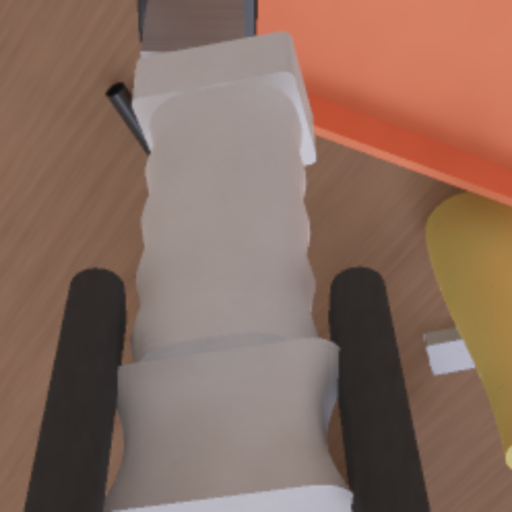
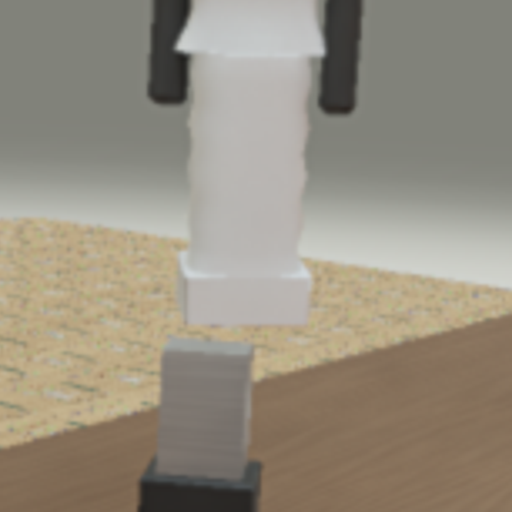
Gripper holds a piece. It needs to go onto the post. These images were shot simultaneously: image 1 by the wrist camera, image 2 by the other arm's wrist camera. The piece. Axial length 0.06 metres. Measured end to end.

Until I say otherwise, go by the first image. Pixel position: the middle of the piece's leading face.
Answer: (226,89)
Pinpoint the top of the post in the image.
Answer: (193,81)
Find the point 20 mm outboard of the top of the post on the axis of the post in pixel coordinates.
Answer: (188,171)
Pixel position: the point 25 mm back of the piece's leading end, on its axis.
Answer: (226,229)
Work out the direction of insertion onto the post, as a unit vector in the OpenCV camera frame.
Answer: [-0.02, -0.52, 0.85]
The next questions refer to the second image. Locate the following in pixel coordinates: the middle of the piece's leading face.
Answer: (240,311)
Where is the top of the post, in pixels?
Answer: (209,345)
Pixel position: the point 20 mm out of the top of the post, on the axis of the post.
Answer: (215,232)
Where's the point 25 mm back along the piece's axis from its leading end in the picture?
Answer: (246,170)
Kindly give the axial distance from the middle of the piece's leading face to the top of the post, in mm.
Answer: 6.0 mm
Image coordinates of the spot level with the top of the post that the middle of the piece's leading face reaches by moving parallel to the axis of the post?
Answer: (238,344)
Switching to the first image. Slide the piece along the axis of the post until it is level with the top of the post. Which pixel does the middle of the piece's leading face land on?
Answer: (226,65)
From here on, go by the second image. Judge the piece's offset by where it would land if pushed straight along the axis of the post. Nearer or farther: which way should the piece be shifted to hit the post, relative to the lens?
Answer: Nearer
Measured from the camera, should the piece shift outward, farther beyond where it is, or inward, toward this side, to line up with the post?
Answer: Inward
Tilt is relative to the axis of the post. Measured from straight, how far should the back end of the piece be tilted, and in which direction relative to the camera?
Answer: 6°, away from the camera
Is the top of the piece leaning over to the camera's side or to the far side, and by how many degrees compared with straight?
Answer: To the camera's side, 6 degrees.
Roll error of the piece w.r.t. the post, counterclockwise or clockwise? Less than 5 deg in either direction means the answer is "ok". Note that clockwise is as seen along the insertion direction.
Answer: Counterclockwise
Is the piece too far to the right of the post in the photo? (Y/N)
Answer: Y
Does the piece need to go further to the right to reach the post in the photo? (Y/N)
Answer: N
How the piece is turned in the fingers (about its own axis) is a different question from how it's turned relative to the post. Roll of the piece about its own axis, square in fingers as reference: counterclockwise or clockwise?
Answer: Counterclockwise
